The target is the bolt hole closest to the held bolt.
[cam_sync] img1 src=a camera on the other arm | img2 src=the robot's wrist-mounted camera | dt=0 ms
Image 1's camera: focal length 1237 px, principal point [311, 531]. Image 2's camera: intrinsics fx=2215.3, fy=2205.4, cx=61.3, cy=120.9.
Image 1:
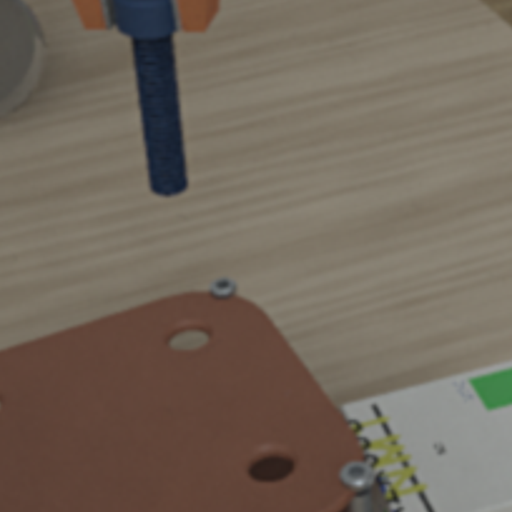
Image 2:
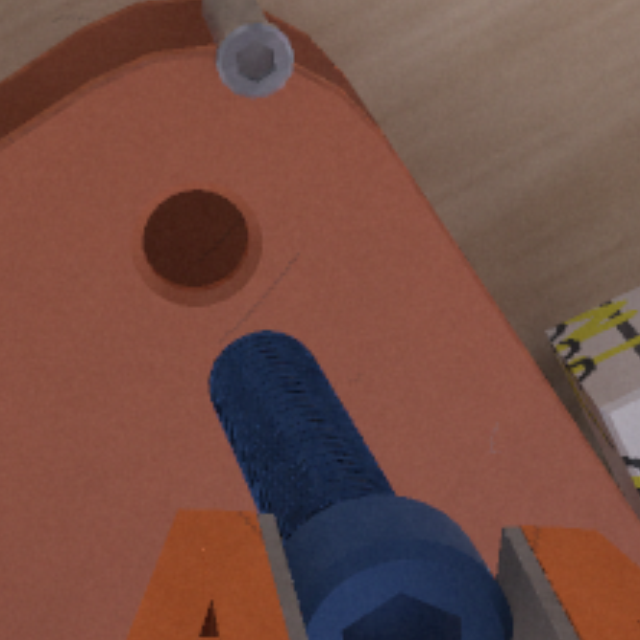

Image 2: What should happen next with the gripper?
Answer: Swing the held bolt's tail end 4.1 deg to the left, pivoting on its tip. Move the held bolt 2.0 mm to the left. Then slide it straight in.

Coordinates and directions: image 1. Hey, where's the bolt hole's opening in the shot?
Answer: [187, 334]

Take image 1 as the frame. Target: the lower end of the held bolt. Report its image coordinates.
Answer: [169, 186]

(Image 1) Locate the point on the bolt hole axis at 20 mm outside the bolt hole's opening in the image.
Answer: [172, 257]

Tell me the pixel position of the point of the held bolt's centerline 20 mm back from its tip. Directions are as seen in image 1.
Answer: [158, 93]

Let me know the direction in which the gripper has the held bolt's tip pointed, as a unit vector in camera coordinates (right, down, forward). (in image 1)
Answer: [0.01, 0.68, 0.73]

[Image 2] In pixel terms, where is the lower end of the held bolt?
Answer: [263, 381]

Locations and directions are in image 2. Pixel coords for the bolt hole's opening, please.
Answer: [196, 244]

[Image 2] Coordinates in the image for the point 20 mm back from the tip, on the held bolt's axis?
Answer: [323, 499]

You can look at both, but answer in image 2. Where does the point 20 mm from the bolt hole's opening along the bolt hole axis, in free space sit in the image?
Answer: [216, 320]

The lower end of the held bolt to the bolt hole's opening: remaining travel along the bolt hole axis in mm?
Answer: 36.0 mm

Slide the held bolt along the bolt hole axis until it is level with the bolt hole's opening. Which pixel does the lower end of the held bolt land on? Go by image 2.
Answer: [218, 234]

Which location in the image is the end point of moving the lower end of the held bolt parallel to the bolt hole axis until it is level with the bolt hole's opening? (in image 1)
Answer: [196, 332]

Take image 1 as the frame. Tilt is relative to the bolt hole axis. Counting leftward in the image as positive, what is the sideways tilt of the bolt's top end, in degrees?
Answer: -3.9°
